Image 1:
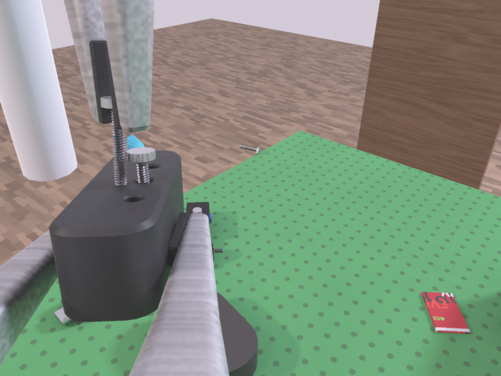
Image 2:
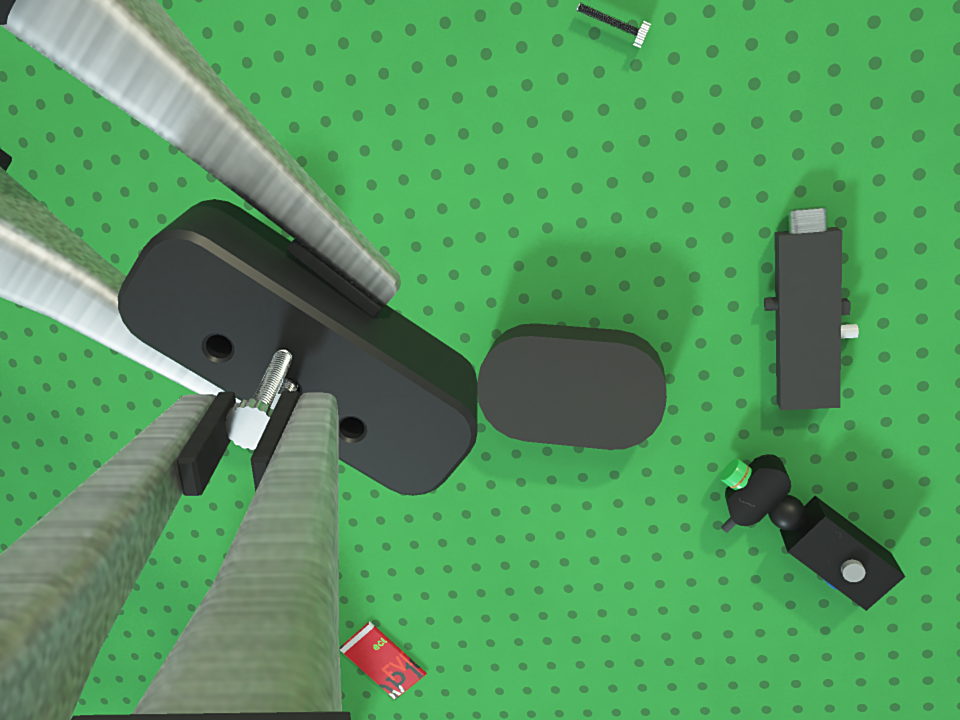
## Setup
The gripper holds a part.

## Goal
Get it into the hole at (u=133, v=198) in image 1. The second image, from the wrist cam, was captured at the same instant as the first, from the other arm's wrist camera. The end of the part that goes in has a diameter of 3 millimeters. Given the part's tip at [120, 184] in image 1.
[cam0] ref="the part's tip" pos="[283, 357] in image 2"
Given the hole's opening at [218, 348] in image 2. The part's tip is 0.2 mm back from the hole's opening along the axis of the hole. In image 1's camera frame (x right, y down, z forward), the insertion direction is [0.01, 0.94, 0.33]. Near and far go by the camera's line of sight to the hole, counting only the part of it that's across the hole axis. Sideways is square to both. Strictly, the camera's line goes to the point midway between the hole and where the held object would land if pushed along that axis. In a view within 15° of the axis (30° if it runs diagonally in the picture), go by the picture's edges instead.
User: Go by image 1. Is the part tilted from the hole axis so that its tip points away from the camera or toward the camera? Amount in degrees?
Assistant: 0°

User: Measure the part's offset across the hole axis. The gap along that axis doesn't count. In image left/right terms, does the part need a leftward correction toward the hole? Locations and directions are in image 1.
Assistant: No

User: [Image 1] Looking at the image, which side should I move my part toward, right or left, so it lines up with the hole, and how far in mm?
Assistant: Right, 2.5 mm

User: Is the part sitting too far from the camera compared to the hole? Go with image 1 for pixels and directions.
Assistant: Yes

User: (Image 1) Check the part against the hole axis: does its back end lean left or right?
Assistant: right

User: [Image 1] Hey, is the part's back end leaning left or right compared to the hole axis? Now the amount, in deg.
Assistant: right, 3°
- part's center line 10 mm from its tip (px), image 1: [118, 145]
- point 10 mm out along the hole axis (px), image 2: [199, 374]
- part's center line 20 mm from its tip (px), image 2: [252, 422]
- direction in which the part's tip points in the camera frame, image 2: [0.01, -0.47, 0.88]
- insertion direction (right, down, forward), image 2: [-0.01, -0.42, 0.91]
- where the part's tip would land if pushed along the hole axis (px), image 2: [283, 356]
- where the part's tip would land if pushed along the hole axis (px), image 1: [121, 185]
